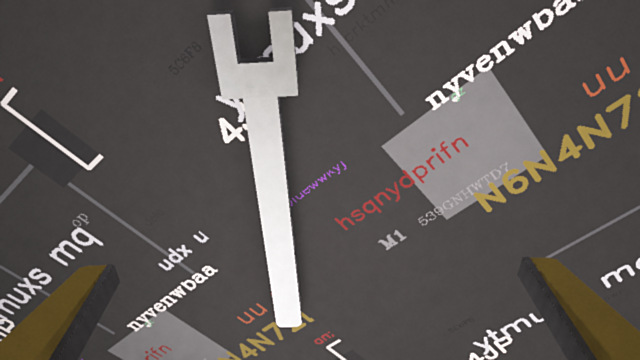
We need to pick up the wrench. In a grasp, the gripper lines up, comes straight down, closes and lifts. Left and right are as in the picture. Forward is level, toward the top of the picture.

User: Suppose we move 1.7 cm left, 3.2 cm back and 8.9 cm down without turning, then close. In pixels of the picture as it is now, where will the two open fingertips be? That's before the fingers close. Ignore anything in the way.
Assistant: (176, 186) and (378, 183)

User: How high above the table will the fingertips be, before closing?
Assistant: 0.5 cm

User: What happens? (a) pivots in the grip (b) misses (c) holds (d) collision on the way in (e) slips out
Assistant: c

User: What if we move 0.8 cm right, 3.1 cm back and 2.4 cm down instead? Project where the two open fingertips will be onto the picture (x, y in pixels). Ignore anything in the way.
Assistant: (200, 293) and (488, 288)

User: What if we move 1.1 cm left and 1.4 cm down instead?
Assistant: (96, 232) and (450, 226)
